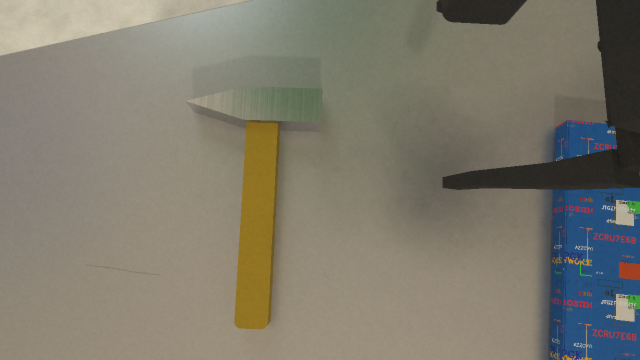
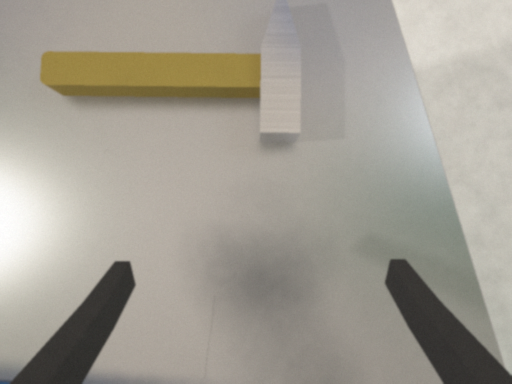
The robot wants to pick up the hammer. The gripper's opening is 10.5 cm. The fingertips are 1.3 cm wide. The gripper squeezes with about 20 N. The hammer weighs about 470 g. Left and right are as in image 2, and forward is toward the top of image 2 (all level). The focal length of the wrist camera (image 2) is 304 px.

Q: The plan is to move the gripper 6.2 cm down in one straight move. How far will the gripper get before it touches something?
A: All the way
